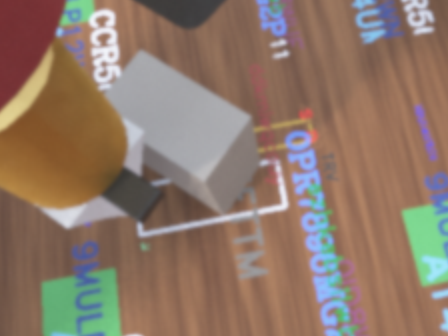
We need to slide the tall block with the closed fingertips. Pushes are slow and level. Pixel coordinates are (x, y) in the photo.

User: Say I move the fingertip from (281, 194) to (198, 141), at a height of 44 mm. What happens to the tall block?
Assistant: It slides along with almost no turn.
